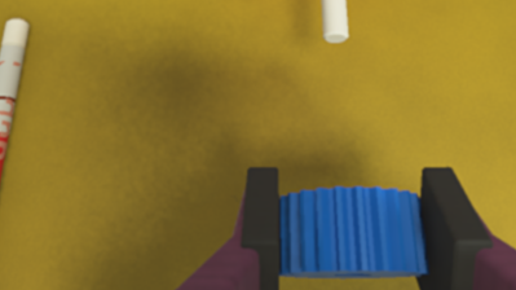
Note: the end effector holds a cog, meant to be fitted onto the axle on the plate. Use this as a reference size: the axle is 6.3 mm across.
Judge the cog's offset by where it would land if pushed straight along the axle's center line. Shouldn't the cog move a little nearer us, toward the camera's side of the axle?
No

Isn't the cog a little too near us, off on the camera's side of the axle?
Yes
